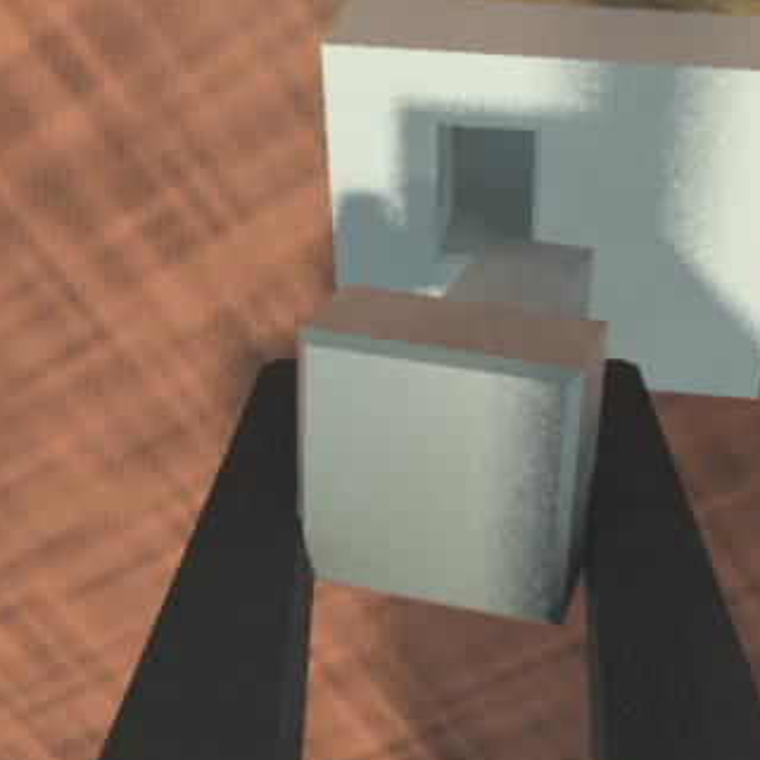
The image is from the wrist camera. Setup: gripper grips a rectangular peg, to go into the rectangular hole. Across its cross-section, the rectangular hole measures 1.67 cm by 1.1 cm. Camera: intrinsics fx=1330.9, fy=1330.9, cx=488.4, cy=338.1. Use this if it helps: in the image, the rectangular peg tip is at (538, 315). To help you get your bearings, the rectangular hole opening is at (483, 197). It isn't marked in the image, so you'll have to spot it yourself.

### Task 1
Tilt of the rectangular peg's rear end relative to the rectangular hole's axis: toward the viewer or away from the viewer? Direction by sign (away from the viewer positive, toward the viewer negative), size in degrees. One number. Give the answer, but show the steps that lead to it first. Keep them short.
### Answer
Tip at (538, 315)
30 mm back along its center line: (462, 432)
If it were straight, that would be at (505, 503)
The difference has a component of 51.6 px toward the viewer
At about 8.83 px/mm, that's 51.6 / 8.83 = 5.8 mm
Its rear end leans asin(5.8 / 30) = 11° that way, so its tip points away from the viewer
=> -11
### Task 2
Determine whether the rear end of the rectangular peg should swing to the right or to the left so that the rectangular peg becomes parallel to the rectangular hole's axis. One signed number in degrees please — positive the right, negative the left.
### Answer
10
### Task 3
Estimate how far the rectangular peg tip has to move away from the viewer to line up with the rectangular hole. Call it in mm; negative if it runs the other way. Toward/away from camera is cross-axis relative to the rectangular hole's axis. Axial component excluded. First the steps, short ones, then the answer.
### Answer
Tip at (538, 315), rectangular hole at (483, 197)
Gap along the axis ≈ 15.9 mm
Pushed straight in, it lands at (551, 239)
Its miss has a component of 26.2 px away from the viewer
Scale that way ≈ 7.59 px/mm
Offset = 26.2 / 7.59 = 3.5 mm
=> -3.5
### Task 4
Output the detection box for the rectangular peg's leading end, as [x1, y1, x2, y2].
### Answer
[485, 235, 594, 392]
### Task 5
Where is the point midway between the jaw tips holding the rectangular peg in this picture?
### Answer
(451, 375)
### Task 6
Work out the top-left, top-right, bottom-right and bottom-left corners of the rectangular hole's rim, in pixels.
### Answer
(435, 127), (534, 134), (529, 264), (437, 256)
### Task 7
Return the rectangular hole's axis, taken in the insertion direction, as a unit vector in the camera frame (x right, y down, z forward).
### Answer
[0.13, -0.56, 0.82]
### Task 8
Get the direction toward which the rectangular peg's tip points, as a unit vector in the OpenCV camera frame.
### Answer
[0.25, -0.35, 0.90]
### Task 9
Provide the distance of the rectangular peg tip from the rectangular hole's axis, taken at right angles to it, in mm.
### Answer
9.3 mm
